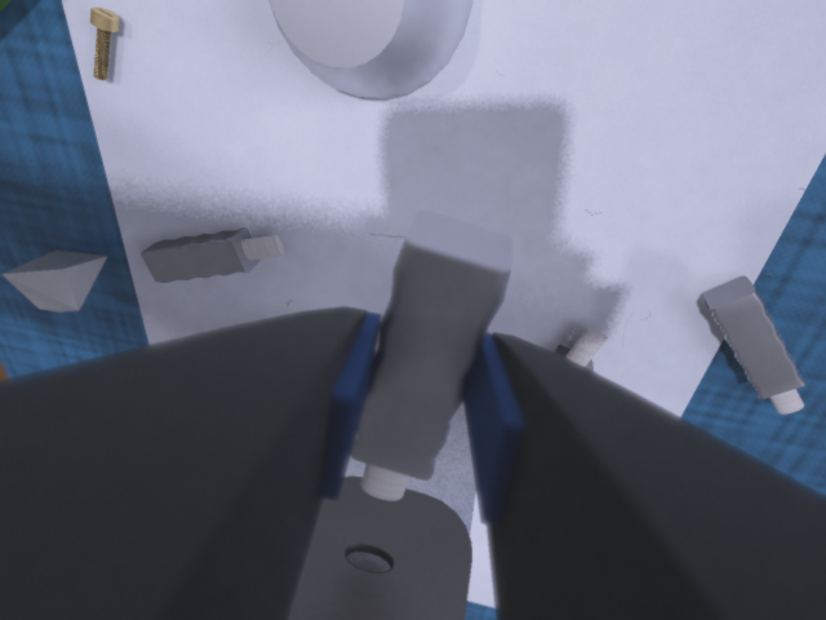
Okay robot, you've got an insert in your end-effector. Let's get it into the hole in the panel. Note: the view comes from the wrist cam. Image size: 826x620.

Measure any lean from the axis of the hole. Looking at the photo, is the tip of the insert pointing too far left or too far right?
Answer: It's pointing too far left.
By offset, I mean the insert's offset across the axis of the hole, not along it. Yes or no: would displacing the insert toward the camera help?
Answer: Yes
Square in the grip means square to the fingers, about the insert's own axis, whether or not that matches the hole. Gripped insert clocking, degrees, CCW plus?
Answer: -6°
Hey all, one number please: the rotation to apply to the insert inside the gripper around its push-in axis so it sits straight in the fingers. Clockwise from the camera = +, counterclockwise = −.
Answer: -6°
